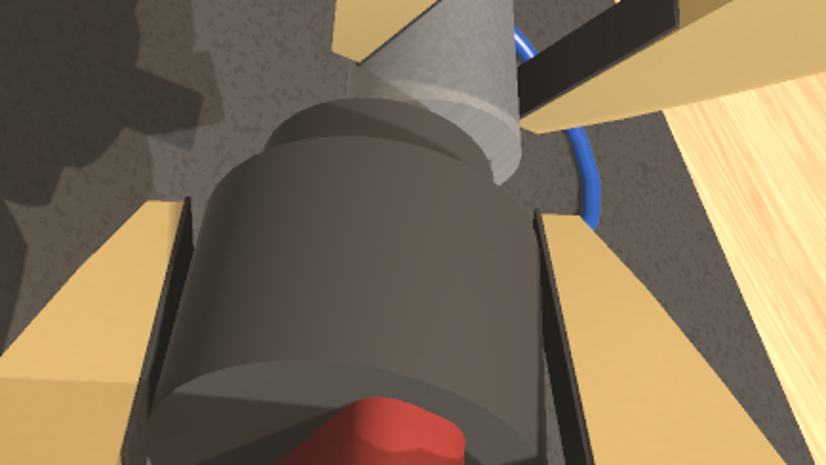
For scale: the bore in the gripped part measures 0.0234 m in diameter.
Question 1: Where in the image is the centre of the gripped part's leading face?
[376, 178]
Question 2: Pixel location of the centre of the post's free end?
[430, 152]
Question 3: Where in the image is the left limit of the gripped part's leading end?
[261, 168]
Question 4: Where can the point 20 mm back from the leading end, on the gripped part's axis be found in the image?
[359, 329]
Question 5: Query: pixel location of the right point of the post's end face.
[520, 157]
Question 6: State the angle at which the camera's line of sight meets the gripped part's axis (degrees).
50
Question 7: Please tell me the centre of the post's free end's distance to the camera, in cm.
14.0 cm
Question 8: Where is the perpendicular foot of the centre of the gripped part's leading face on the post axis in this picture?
[430, 205]
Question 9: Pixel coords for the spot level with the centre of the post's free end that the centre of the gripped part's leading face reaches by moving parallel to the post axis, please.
[379, 125]
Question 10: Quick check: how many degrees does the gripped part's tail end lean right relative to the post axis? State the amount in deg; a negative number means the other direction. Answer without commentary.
-2
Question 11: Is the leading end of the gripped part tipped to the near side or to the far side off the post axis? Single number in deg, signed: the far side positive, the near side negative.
8
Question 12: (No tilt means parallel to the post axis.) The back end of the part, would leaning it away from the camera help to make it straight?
Yes
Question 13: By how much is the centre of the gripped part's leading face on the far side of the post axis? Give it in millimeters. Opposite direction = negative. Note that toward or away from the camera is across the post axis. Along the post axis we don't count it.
-5.3
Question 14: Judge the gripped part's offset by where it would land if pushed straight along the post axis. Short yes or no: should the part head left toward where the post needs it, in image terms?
No
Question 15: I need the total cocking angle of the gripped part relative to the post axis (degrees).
8
